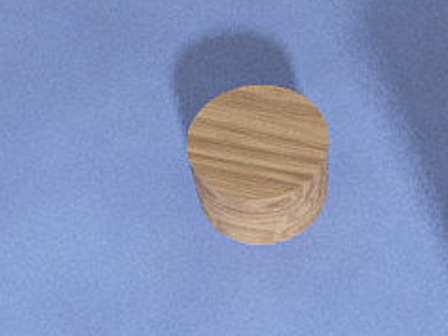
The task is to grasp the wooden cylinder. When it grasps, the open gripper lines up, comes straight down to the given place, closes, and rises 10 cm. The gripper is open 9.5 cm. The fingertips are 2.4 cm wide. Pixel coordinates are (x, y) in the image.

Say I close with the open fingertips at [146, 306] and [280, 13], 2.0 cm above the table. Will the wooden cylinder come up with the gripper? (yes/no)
yes
